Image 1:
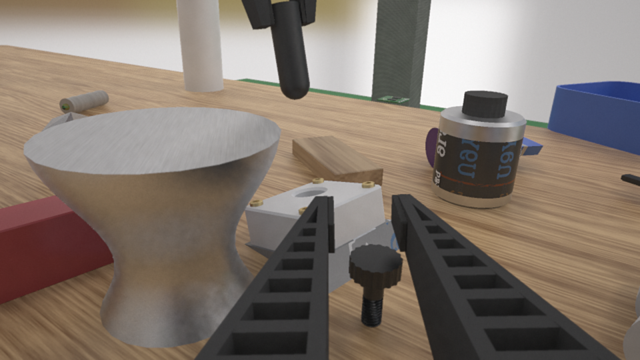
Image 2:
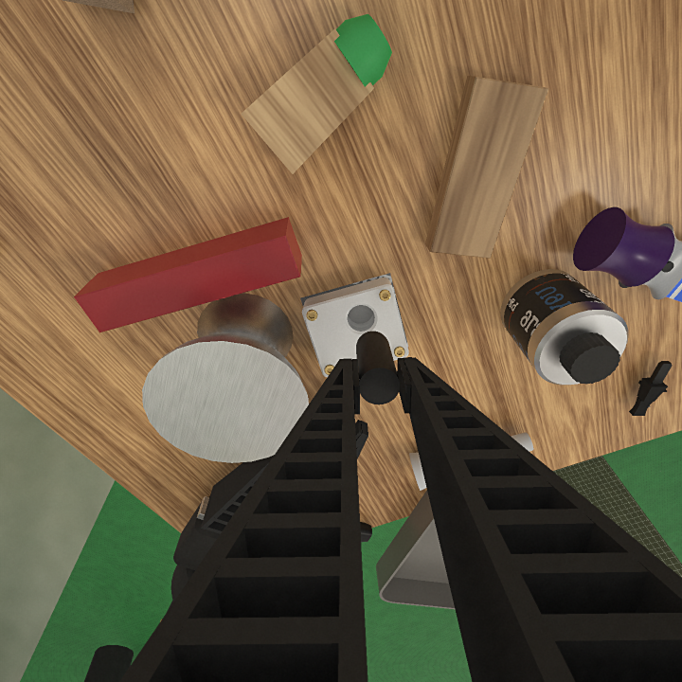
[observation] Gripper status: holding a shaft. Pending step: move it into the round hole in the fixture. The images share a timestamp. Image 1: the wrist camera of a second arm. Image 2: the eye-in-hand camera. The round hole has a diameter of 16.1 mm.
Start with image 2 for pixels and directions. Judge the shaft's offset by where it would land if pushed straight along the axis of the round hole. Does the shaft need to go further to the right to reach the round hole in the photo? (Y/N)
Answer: N
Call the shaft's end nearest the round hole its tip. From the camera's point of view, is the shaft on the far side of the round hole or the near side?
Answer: The near side
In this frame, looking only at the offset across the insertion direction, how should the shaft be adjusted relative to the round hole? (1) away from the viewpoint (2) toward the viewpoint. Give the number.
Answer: 1
